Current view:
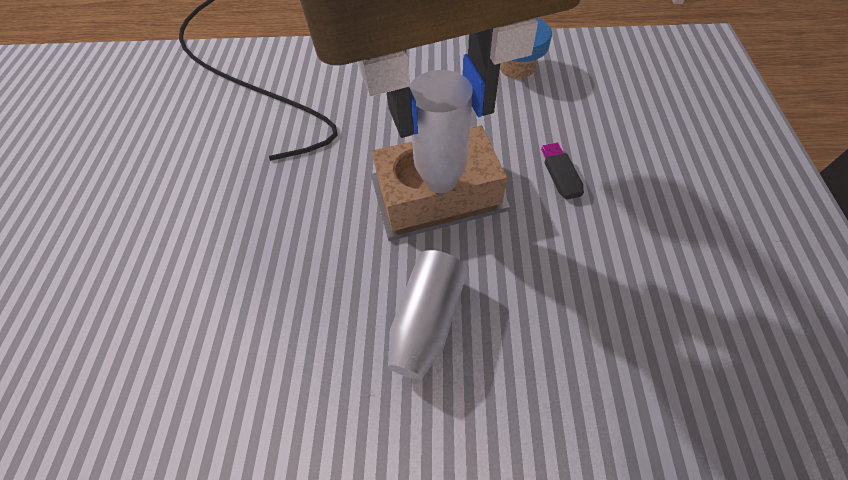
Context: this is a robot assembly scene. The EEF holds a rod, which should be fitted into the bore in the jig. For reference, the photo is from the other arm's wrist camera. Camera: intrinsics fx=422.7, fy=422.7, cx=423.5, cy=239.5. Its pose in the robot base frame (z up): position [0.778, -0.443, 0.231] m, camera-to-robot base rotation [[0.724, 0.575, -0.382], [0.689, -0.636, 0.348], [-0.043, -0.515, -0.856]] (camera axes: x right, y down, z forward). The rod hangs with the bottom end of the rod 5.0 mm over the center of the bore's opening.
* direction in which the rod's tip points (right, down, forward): [0.04, 0.53, 0.85]
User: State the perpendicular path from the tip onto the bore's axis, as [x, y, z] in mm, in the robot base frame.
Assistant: [-19.7, 2.1, 0.0]
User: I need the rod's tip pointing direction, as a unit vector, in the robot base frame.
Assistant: [0.01, -0.02, -1.00]
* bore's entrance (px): (419, 167)
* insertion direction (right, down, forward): [0.04, 0.51, 0.86]
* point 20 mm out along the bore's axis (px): (417, 144)
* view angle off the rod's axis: 40 deg
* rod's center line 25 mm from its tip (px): (440, 150)
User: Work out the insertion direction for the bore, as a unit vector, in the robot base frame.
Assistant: [0.00, 0.00, -1.00]
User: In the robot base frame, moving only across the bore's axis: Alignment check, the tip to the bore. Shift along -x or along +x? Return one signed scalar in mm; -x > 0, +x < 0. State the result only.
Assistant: 19.7
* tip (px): (441, 181)
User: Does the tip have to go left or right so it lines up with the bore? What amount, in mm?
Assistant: 12.4 mm left
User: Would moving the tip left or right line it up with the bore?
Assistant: left
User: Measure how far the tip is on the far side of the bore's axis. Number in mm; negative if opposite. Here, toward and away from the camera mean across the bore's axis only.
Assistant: -15.5
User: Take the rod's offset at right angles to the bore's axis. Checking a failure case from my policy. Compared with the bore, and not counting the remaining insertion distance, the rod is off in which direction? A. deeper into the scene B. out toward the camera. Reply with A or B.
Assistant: B
